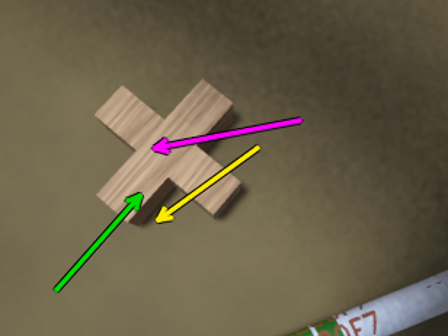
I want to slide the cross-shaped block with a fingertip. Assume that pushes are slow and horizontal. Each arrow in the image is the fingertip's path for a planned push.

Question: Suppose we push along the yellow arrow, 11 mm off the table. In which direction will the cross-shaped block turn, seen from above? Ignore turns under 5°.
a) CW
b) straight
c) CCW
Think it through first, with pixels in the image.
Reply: The push goes from (257, 148) to (158, 219).
In the image, it goes mostly left.
The center of mass is at (169, 154).
The push's line passes below the center of mass.
Pushing left, below the center of mass, turns it clockwise.
Answer: a
